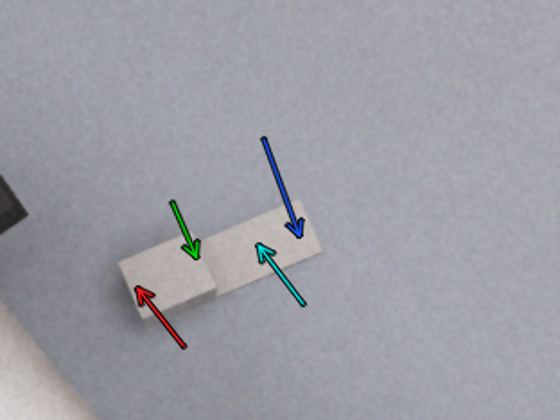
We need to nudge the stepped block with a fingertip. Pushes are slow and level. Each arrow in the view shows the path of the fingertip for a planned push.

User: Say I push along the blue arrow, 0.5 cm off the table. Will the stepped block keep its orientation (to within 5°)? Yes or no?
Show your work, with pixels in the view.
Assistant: The push goes from (263, 138) to (299, 235).
In the view, it goes mostly down.
The center of mass is at (189, 273). Projected to the push's height, it's at (190, 278).
The push's line passes right of the center of mass.
Pushing down, right of the center of mass, turns it clockwise.
Answer: No
